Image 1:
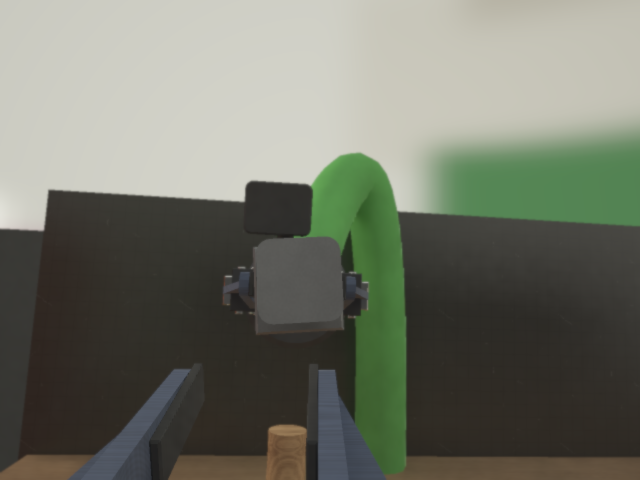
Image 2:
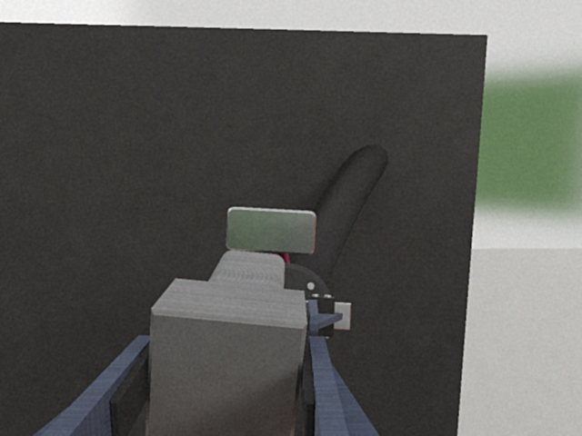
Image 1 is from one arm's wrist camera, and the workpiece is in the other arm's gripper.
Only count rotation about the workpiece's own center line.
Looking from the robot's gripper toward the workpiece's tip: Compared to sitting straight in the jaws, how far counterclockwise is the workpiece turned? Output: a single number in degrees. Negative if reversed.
-5

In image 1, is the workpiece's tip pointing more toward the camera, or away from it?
toward
